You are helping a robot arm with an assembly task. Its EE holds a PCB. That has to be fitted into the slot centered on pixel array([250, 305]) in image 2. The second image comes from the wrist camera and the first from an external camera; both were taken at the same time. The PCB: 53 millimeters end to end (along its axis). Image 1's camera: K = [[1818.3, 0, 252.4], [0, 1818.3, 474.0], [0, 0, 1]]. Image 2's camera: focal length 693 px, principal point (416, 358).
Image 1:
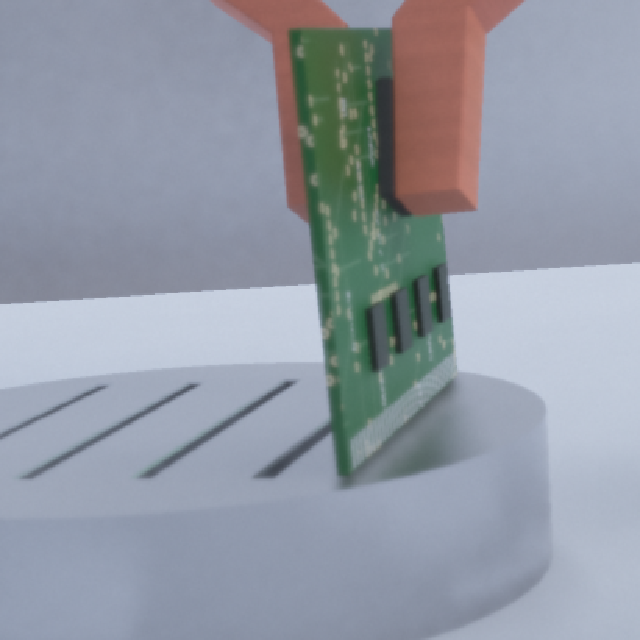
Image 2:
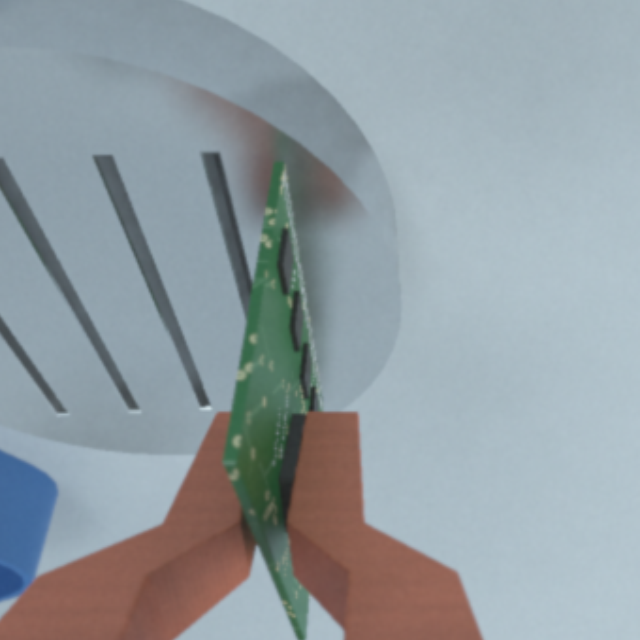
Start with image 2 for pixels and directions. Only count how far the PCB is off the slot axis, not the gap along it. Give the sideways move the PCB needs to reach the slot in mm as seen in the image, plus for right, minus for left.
-10 mm
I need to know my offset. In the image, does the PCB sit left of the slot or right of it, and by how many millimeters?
Right of it, 10 mm
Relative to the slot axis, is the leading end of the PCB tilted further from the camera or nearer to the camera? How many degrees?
1° nearer
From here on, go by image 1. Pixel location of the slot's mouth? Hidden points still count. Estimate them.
(334, 421)
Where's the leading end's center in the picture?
(405, 419)
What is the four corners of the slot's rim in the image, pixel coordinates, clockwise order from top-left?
(255, 476), (382, 378), (396, 378), (274, 476)
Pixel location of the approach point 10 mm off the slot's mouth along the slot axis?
(330, 351)
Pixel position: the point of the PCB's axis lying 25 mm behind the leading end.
(386, 239)
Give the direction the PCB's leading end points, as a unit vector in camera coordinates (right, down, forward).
[0.12, 0.97, 0.20]
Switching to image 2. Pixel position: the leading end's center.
(304, 307)
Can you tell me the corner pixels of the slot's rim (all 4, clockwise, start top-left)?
(203, 157), (219, 157), (280, 403), (270, 404)
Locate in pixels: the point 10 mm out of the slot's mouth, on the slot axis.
(245, 346)
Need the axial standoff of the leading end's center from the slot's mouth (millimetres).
0
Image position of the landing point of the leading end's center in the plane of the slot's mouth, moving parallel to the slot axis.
(304, 306)
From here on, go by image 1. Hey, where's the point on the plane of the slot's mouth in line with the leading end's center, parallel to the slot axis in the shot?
(405, 421)
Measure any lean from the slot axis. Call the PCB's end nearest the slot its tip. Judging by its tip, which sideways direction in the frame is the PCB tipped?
Right
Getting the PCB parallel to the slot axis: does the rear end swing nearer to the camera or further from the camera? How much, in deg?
1° nearer
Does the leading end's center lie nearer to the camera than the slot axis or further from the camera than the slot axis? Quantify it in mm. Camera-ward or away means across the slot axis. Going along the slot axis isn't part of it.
3 mm nearer
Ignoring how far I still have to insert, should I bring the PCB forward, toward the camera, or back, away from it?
I should bring it back.
